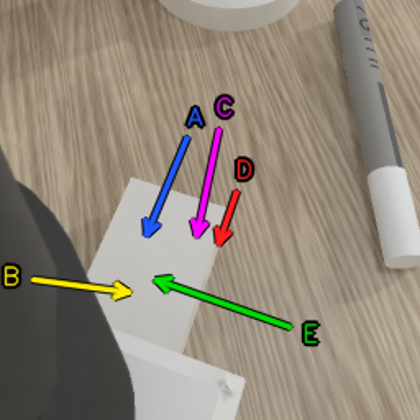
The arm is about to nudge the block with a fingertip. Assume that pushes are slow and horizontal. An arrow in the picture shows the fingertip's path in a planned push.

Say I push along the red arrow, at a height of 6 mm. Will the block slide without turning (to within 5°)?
No.

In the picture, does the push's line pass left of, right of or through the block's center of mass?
Right of it

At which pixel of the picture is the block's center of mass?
(151, 275)

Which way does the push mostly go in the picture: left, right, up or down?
down
